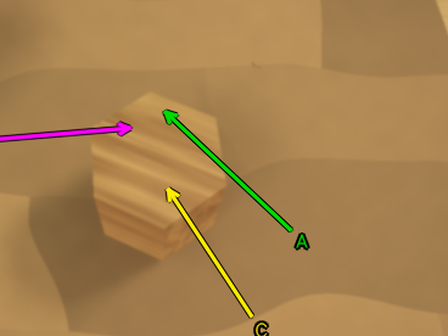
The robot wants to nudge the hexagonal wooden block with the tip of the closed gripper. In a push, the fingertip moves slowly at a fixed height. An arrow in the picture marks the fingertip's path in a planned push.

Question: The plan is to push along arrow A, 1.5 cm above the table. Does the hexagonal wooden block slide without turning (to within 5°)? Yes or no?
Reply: No
